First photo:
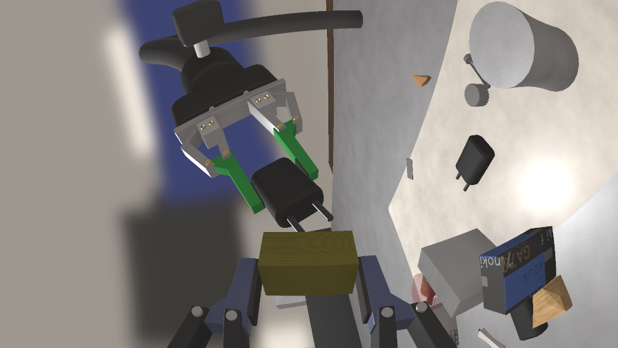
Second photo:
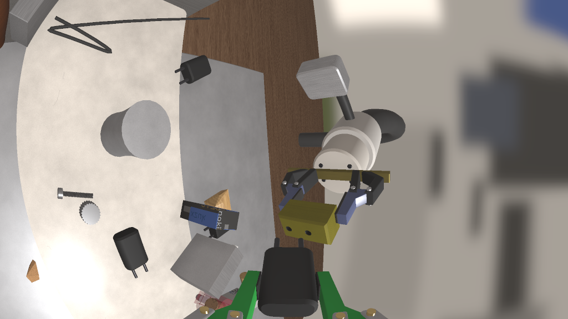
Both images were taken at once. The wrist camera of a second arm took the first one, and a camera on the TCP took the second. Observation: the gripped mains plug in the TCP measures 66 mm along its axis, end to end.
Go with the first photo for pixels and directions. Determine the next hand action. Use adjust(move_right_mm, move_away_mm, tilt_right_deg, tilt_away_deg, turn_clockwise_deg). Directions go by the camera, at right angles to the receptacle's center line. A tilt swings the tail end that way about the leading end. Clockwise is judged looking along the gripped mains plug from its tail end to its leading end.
adjust(-1.3, 2.5, 30, 6, -14)
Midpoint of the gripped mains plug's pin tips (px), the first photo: [318, 227]
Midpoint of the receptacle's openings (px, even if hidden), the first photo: [316, 247]
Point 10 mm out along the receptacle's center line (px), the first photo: [316, 234]
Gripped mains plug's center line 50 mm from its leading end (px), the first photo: [280, 184]
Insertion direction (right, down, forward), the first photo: [0.02, 0.51, -0.86]
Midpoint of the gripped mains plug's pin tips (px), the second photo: [288, 239]
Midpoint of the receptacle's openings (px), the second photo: [298, 230]
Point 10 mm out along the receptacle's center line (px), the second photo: [292, 239]
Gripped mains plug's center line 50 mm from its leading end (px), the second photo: [288, 290]
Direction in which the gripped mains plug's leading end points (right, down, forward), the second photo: [0.03, -0.36, 0.93]
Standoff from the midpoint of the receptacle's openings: 12.9 mm
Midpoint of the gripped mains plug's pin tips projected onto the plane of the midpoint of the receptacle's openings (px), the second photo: [296, 228]
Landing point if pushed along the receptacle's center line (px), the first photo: [319, 243]

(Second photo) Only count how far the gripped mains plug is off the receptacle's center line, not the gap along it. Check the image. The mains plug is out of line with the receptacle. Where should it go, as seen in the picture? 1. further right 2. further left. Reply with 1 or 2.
1

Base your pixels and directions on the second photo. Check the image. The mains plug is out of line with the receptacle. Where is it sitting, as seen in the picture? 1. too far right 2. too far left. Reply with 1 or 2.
2
